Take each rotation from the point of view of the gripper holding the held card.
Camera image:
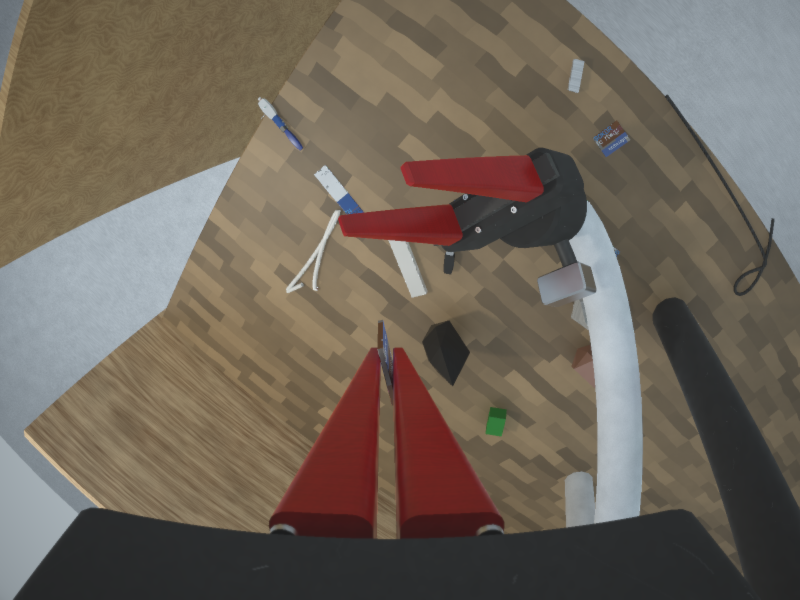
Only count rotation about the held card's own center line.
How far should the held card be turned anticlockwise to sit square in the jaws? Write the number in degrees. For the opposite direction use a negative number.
-13
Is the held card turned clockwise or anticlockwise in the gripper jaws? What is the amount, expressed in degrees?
anticlockwise, 13°
